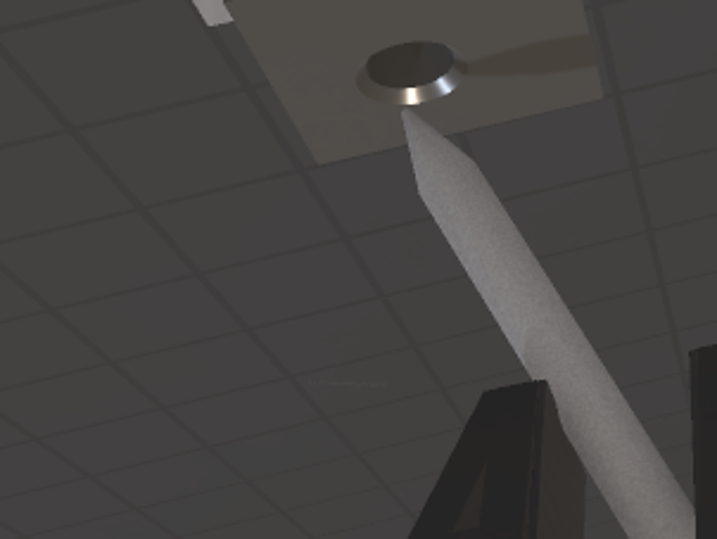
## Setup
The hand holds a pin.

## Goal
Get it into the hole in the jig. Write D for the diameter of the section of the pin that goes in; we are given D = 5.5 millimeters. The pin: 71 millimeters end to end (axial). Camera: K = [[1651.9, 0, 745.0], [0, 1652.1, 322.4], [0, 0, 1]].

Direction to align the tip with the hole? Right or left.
Right
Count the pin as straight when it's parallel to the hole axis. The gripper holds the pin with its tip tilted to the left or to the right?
The tip is tilted to the left.
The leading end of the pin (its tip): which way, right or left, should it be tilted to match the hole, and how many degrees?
Right, 17°
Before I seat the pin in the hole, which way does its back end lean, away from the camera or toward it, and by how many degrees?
Toward the camera, by 5 degrees.
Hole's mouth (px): (411, 73)
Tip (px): (405, 111)
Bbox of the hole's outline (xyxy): [367, 48, 455, 98]
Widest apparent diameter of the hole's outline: 89 px
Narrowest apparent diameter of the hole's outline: 48 px
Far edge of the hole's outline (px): (416, 97)
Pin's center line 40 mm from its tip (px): (628, 470)
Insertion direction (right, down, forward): [-0.24, -0.90, 0.37]
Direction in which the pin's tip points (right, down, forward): [-0.52, -0.76, 0.39]
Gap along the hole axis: 3.5 mm
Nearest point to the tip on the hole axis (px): (418, 107)
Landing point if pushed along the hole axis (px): (399, 78)
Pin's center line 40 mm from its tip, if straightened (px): (488, 537)
